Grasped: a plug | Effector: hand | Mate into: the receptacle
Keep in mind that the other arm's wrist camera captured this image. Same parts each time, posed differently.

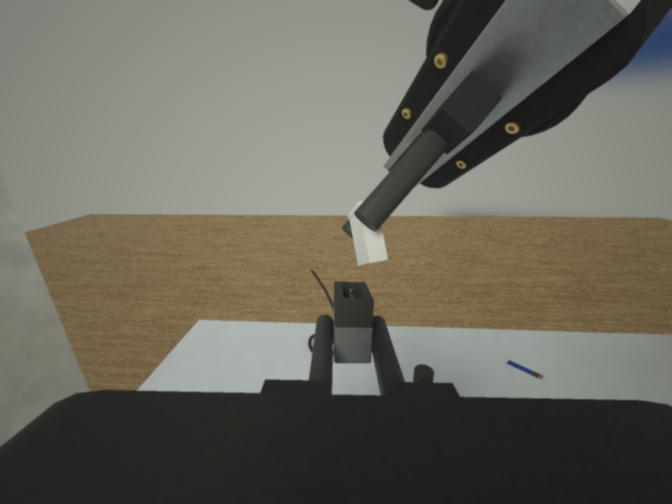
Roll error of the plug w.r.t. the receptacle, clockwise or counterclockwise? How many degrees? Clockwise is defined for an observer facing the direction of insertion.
7 degrees counterclockwise

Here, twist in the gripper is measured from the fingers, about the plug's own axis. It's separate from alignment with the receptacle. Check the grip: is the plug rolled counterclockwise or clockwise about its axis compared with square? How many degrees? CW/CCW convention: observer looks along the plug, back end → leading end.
0 degrees

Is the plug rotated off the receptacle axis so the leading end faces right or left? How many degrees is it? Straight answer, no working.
12 degrees right

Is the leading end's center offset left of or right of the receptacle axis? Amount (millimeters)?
7.4 mm right

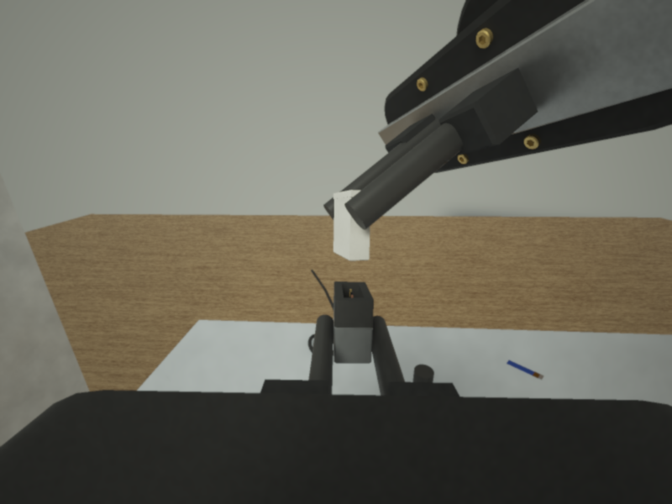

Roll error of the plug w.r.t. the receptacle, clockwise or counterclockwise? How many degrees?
14 degrees counterclockwise

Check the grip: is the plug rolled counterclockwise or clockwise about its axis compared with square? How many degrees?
0 degrees

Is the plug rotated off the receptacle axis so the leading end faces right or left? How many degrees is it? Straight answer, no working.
0 degrees

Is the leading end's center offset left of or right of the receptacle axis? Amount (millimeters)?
1.1 mm left

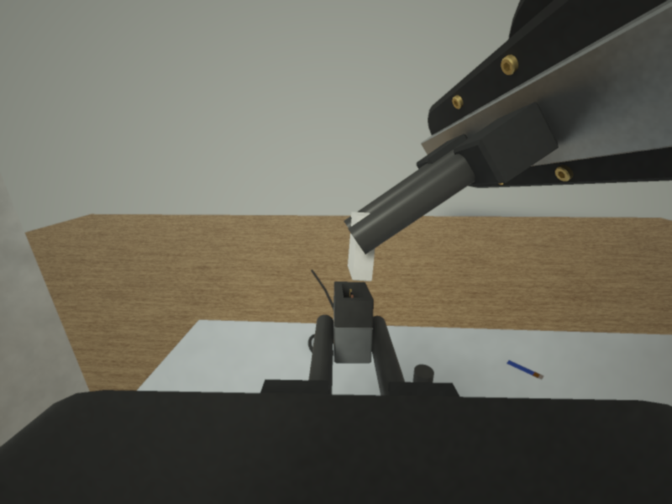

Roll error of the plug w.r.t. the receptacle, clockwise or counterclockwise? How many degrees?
1 degree counterclockwise

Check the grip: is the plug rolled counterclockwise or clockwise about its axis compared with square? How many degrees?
1 degree counterclockwise

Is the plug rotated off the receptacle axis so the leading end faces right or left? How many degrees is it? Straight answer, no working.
3 degrees left

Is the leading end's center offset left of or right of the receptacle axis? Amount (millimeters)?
2.4 mm right

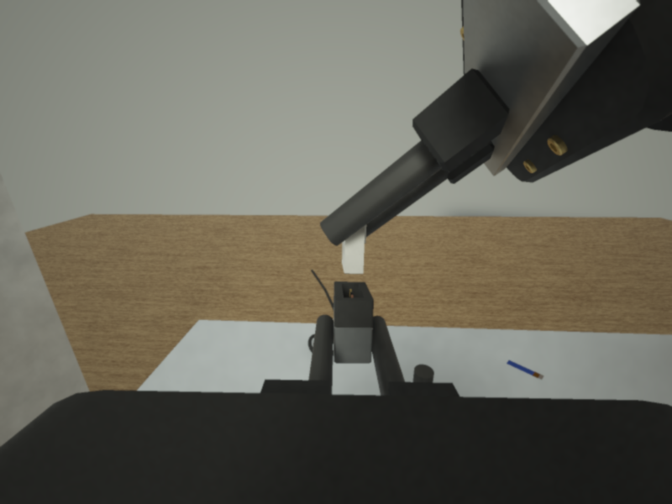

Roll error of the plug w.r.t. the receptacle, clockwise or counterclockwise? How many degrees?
0 degrees

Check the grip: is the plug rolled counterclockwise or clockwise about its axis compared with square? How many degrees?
25 degrees counterclockwise

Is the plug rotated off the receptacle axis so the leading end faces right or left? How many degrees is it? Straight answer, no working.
0 degrees

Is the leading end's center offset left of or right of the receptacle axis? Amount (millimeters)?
0.3 mm left
